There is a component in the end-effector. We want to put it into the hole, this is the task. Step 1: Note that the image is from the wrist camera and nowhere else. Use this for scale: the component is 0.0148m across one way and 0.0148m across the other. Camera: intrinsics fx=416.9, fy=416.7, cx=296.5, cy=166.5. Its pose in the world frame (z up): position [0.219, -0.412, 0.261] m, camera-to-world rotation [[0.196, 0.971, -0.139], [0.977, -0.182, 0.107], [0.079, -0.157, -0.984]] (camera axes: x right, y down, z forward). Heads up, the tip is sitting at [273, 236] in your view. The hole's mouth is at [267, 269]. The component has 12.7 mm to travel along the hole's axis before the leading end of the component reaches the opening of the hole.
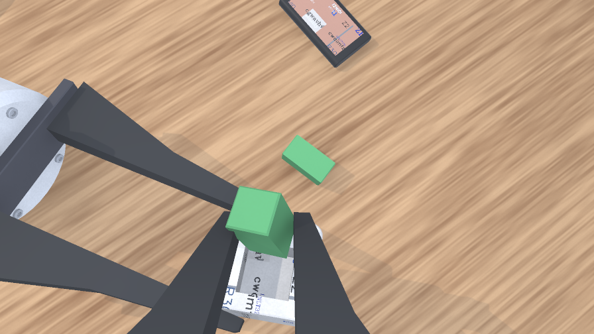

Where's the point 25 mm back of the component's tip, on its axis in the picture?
[256, 213]

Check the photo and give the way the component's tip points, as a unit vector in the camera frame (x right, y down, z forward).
[0.19, 0.45, 0.88]

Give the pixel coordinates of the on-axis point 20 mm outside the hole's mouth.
[266, 258]

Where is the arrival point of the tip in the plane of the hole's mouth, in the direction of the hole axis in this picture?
[273, 244]

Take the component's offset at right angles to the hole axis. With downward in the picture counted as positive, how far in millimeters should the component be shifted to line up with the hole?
+10.1 mm

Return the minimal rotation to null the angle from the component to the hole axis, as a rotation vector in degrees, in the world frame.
[-13, 4, -4]

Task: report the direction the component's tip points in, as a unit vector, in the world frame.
[0.35, 0.20, -0.92]

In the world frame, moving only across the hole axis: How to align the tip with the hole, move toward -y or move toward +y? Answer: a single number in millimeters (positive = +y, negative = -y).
-4.5

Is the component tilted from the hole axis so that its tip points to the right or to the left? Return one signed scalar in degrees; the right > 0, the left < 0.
14

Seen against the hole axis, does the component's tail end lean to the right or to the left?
Left

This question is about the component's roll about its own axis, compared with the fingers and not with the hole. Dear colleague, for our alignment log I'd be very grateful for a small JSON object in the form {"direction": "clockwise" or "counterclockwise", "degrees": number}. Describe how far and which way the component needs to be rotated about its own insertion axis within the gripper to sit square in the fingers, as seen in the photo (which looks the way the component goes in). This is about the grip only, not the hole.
{"direction": "counterclockwise", "degrees": 15}

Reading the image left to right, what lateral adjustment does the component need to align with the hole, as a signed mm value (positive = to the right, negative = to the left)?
-2.4 mm

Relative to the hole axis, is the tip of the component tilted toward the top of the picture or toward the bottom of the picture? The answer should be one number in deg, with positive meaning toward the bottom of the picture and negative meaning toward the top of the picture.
2

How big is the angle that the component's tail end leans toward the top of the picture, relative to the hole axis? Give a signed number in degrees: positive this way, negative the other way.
2

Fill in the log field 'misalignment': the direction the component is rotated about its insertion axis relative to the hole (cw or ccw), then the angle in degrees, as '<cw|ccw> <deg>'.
cw 6

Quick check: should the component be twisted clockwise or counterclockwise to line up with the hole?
counterclockwise
